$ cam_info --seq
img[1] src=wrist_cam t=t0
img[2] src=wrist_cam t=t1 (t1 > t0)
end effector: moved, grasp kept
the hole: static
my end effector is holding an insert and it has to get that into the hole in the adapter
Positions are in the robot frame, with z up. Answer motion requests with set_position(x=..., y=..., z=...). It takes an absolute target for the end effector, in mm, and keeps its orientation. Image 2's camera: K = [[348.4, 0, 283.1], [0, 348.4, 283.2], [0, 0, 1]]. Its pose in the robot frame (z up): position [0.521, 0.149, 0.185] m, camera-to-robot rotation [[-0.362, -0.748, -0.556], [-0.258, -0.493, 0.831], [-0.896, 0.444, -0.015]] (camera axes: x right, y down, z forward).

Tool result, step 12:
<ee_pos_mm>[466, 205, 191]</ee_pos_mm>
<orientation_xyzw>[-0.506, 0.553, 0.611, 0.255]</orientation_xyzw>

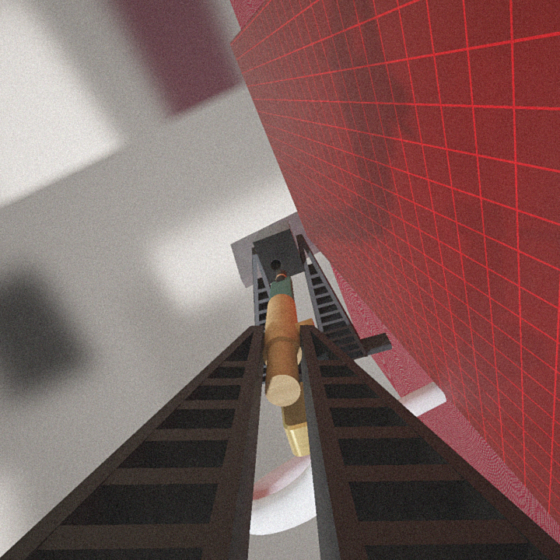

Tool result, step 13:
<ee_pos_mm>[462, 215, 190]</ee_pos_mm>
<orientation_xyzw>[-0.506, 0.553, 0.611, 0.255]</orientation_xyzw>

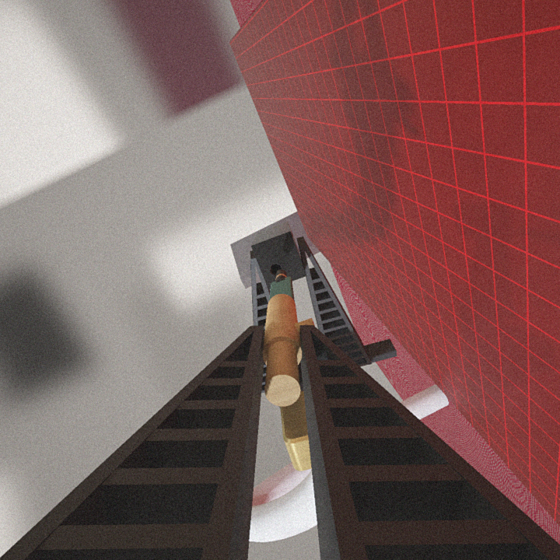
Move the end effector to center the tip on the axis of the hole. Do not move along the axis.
set_position(x=463, y=216, z=192)

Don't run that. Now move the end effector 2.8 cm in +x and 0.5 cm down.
set_position(x=490, y=215, z=185)

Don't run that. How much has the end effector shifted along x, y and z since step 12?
[-4, 10, -1]
